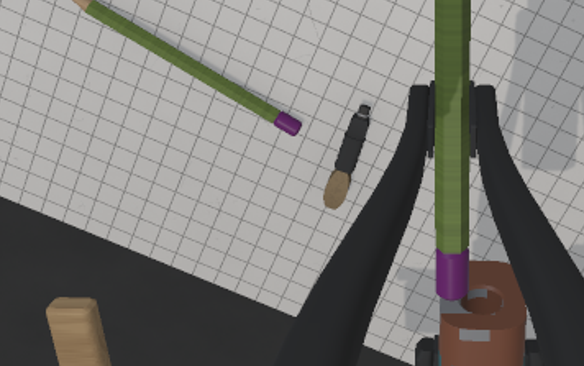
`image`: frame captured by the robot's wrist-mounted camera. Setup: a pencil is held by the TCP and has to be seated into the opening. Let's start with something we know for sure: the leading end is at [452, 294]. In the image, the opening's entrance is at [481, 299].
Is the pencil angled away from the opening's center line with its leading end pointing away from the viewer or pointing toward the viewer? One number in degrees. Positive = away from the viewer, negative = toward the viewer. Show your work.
If it were straight, the pencil would be seen about 55° from end-on
It's seen about 59° from end-on
Its tail end leans 59 - 55 = 4° away from the viewer, so its leading end points toward the viewer
=> -4

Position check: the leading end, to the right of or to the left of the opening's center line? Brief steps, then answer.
Leading end at [452, 294], opening at [481, 299]
Gap along the axis ≈ 3.5 mm
Pushed straight in, it lands at [451, 308]
Its miss has a component of 29.9 px to the left
Scale that way ≈ 4.66 px/mm
Offset = 29.9 / 4.66 = 6.4 mm
=> left

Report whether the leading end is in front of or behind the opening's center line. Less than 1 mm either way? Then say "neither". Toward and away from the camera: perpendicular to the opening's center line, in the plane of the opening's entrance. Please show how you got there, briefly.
Leading end at [452, 294], opening at [481, 299]
Gap along the axis ≈ 3.5 mm
Pushed straight in, it lands at [451, 308]
Its miss has a component of 10.3 px toward the viewer
Scale that way ≈ 2.91 px/mm
Offset = 10.3 / 2.91 = 3.5 mm
=> in front
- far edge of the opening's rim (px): [481, 286]
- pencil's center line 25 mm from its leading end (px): [452, 183]
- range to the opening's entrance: 19.7 cm
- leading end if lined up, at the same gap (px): [482, 285]
